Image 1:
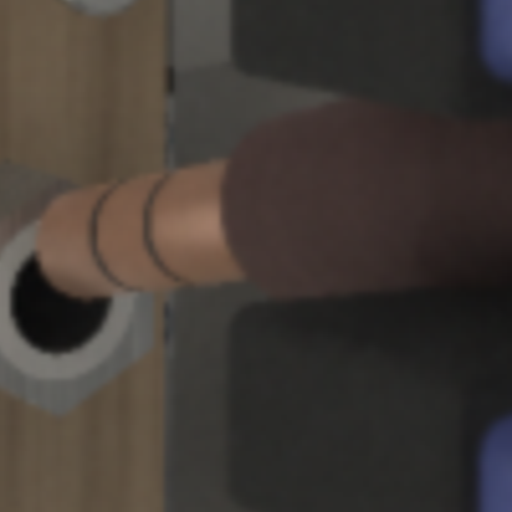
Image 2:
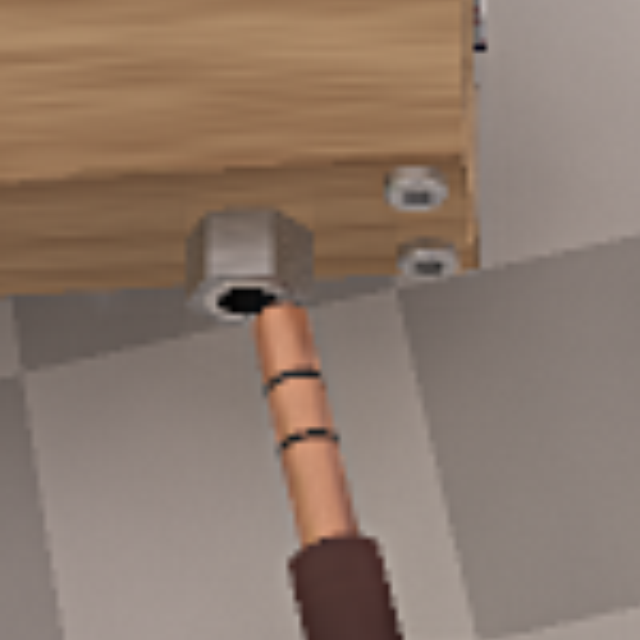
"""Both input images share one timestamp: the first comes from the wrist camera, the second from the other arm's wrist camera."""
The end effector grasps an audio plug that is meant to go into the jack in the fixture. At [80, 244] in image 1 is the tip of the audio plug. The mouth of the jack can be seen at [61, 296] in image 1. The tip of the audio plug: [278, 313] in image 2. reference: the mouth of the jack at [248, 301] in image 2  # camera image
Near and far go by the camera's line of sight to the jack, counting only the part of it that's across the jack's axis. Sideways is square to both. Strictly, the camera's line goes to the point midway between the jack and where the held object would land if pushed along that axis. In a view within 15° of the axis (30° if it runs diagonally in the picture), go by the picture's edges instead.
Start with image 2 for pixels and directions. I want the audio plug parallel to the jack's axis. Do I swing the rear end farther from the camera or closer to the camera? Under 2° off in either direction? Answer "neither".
Farther

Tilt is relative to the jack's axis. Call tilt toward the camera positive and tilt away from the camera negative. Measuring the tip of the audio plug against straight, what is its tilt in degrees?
-5°

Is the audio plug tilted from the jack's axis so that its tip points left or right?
Left
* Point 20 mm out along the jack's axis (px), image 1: [221, 357]
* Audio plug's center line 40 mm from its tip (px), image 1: [399, 192]
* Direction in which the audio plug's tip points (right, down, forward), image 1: [-0.42, 0.23, 0.88]
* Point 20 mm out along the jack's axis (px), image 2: [245, 470]
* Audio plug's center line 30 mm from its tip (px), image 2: [334, 557]
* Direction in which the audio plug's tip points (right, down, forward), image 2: [-0.27, -0.85, 0.45]
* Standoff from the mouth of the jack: 1 mm
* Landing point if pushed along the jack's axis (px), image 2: [278, 302]
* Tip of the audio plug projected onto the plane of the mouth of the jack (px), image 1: [69, 240]

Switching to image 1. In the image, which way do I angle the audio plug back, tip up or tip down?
Tip up

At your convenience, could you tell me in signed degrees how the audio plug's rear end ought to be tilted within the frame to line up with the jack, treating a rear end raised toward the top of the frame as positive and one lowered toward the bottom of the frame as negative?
-10°
